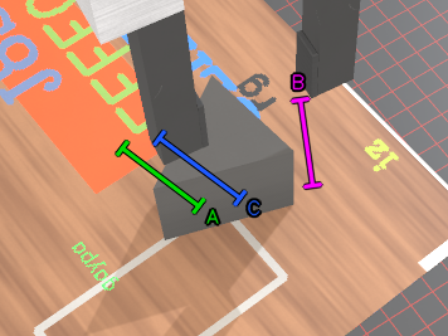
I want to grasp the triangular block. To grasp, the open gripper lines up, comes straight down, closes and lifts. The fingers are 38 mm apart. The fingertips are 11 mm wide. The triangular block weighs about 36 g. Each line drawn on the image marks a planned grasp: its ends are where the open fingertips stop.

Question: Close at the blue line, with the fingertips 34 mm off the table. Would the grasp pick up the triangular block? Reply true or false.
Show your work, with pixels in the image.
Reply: Open fingertips: [159, 138] and [240, 198]
Way in: clear.
The fingers overlap it by 6 mm from their tips.
Width at the pads: 22 mm
Once gripped, the pads press on it about 25° from head-on.
Weight: about 36 g
Center of mass: [223, 165], 11 mm horizontally from the middle of where it's gripped
The pads can hold that.
Answer: true
